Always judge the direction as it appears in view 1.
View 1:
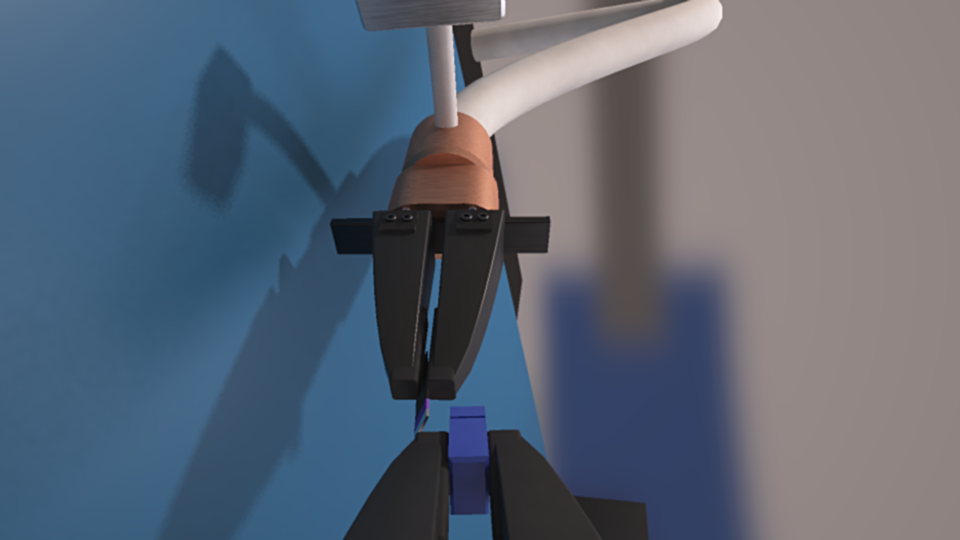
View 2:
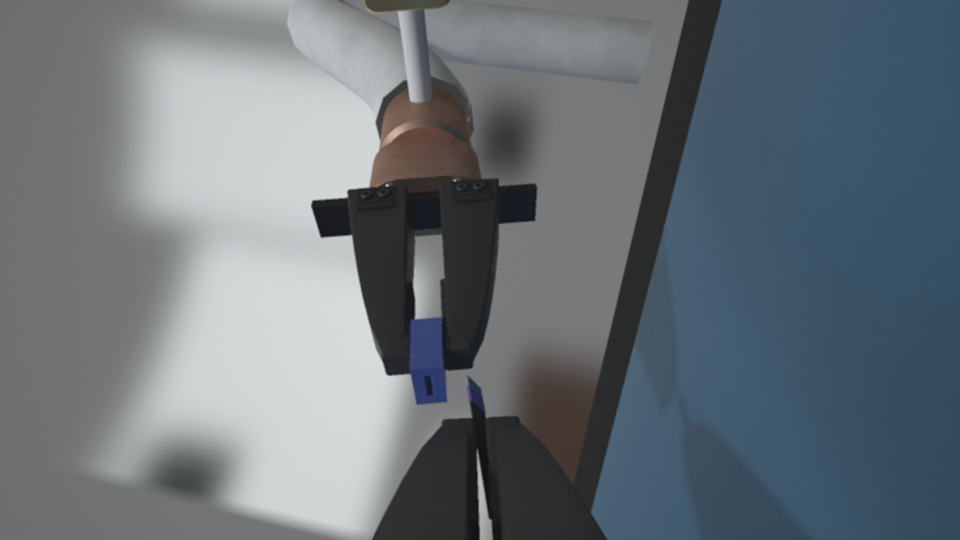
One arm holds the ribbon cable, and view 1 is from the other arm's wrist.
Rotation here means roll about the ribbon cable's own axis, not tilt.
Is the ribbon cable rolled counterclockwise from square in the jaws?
no
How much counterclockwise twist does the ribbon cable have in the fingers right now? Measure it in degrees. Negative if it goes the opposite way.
-26
